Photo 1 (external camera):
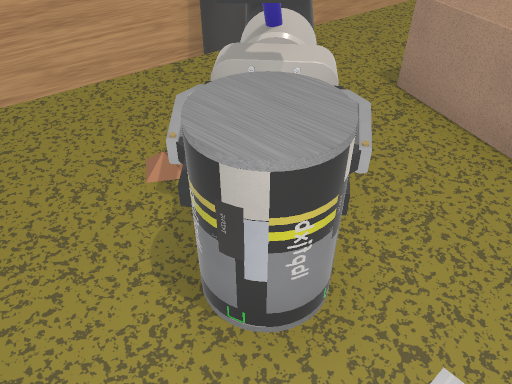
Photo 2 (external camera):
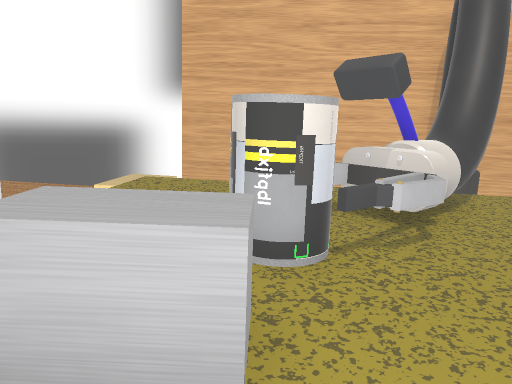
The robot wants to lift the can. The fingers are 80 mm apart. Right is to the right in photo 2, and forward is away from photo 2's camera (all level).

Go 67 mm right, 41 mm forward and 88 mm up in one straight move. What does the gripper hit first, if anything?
Nothing
